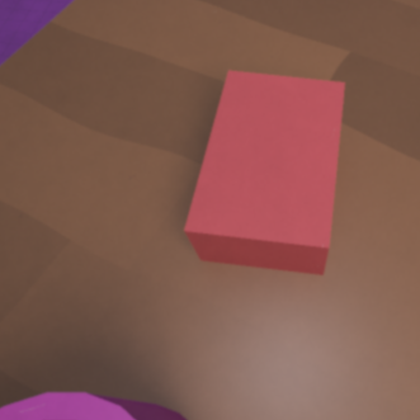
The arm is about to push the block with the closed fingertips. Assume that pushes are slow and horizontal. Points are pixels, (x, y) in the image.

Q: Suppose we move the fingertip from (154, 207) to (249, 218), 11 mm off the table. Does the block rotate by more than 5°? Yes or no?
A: Yes

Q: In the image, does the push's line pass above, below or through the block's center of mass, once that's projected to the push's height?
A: Below it

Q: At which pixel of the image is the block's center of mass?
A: (274, 169)
